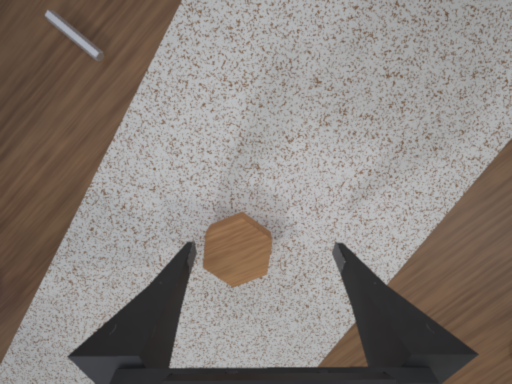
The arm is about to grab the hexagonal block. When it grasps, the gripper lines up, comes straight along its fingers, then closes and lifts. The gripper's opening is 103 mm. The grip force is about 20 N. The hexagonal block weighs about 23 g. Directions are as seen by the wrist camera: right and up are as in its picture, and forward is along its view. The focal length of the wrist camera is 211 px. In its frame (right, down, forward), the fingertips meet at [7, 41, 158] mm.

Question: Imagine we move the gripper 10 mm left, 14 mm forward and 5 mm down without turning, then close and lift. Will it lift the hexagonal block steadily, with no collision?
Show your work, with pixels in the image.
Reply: Open fingertips: [188, 248] and [314, 249]
Their height above the table: 8 mm
Way in: clear.
The fingers overlap it by 11 mm from their tips.
Width at the pads: 51 mm
Once gripped, the pads press on it head-on.
Weight: about 23 g
Center of mass: [237, 249]
The pads can hold that.
Answer: Yes.

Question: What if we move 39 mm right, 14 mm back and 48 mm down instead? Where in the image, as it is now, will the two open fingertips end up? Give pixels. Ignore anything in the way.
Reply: [247, 322] and [398, 322]

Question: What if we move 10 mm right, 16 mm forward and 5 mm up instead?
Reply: [213, 236] and [338, 236]

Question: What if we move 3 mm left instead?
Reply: [191, 246] and [329, 247]
